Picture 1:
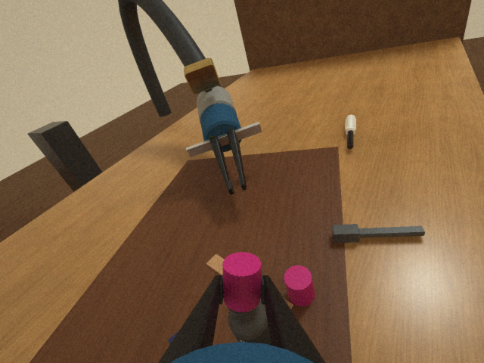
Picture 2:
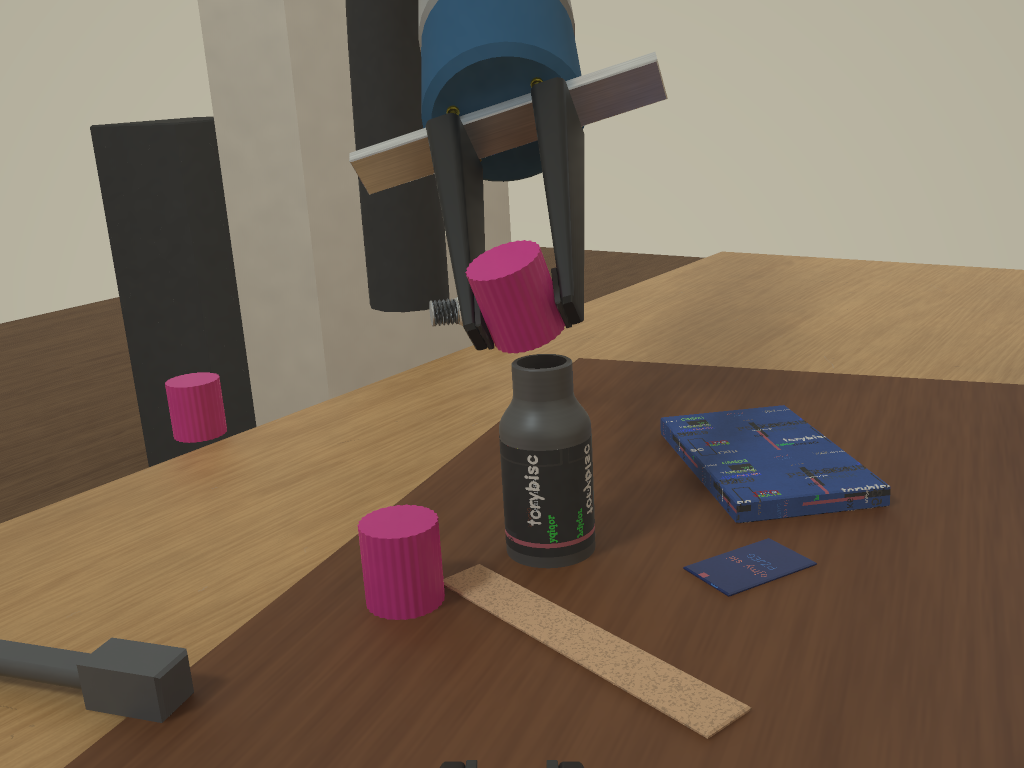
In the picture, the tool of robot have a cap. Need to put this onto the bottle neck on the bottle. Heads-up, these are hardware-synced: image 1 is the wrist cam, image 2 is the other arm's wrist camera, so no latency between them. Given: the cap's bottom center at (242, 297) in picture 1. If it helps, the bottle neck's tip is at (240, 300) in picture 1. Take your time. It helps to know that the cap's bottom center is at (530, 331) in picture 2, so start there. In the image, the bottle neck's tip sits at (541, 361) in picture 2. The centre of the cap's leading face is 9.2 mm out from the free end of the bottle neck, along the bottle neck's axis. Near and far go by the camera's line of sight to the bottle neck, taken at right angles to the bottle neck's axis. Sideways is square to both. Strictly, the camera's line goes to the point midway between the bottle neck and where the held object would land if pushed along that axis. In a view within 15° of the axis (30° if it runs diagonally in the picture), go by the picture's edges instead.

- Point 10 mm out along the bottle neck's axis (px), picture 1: (236, 292)
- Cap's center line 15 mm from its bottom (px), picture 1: (242, 279)
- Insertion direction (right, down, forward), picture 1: [0.25, 0.80, 0.55]
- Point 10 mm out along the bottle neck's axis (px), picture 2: (540, 332)
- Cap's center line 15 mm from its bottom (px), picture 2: (515, 293)
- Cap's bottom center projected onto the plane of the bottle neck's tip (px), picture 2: (531, 358)
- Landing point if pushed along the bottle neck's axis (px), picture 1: (245, 304)
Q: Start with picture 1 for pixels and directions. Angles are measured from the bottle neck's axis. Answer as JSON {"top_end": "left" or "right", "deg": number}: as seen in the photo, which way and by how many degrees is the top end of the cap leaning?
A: {"top_end": "right", "deg": 19.4}
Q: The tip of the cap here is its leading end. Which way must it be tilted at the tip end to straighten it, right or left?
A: right
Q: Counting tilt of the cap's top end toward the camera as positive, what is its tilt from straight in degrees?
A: -9.6°
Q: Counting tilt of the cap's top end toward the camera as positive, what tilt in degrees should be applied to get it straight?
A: 9.6°
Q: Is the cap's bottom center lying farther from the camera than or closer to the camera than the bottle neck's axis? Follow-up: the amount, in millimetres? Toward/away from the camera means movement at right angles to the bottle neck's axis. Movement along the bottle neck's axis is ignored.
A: 4.7 mm closer
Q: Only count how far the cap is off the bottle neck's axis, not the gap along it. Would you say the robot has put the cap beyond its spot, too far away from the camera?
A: No
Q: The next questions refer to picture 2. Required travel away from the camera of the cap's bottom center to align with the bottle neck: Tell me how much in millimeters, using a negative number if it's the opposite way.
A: -4.0
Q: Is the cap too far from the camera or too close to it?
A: Too far from the camera, by 4.0 mm.
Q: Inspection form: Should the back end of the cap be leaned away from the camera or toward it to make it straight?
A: The back end should be leaned 14.7° away from the camera.
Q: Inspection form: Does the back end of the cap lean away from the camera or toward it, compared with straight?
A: The back end leans 14.7° toward the camera.
